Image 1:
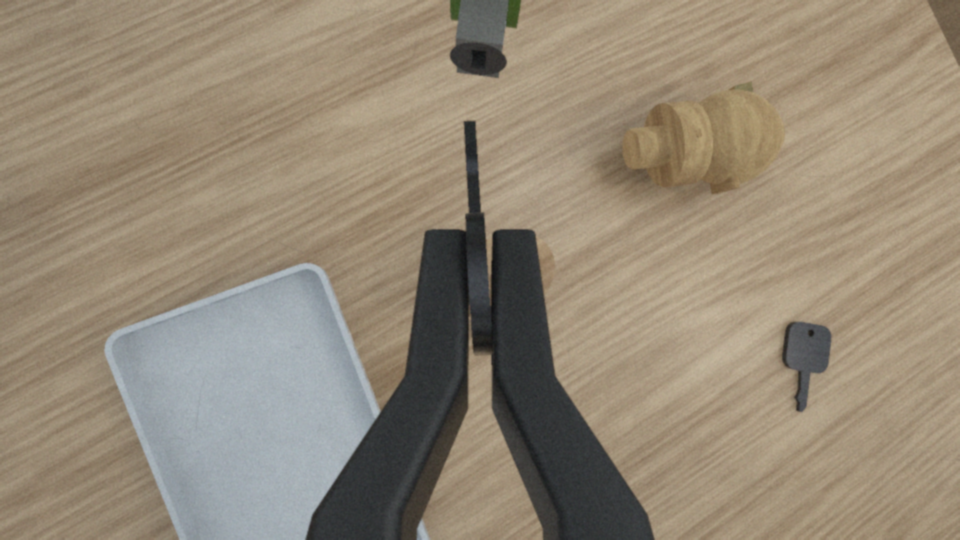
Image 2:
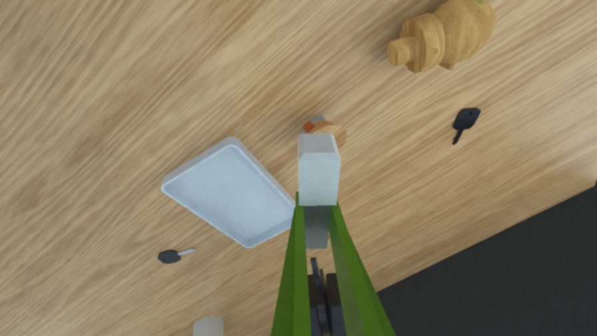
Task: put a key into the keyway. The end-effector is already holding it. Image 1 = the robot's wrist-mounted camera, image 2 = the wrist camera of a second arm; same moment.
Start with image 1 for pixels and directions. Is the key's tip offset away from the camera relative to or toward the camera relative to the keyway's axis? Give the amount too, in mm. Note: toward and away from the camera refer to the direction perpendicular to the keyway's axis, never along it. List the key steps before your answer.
Image 1: tip at (469, 122), keyway at (478, 59)
Image 2: tip at (313, 259), keyway at (313, 235)
Let g be the gap along the axis, d the offset away from image 1's camera, and s the offset to the right in image 1
s ≈ 0.1 mm
In image 1 it looks 12.4 mm out along the axis: 0.86 g + 0.51 d = 12.4
In image 2 it looks 10.1 mm out along the axis: 0.66 g - 0.74 d - 0.11 s = 10.1
Solving: g = 14.7 mm, d = -0.5 mm
So: Toward, 0.5 mm
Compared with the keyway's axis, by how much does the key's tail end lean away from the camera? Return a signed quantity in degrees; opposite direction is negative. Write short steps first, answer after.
If it were straight, the key would be seen about 65° from end-on
It's seen about 65° from end-on
Its tail end leans 65 - 65 = 0°
So: 0
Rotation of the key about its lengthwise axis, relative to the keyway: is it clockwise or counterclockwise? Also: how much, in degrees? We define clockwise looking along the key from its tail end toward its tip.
Counterclockwise, 2°
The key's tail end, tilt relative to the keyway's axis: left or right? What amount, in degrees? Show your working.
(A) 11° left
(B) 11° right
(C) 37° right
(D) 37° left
Tip at (469, 122)
30 mm back along its center line: (478, 264)
If it were straight, that would be at (449, 264)
The difference has a component of 27.9 px right
At about 5.08 px/mm, that's 27.9 / 5.08 = 5.5 mm
Its tail end leans asin(5.5 / 30) = 11° that way, so its tip points left
So: B
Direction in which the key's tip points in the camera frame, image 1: [-0.06, -0.98, 0.18]
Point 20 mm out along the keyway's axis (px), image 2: (312, 265)
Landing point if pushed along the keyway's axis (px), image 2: (314, 236)
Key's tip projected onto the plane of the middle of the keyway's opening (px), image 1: (478, 58)
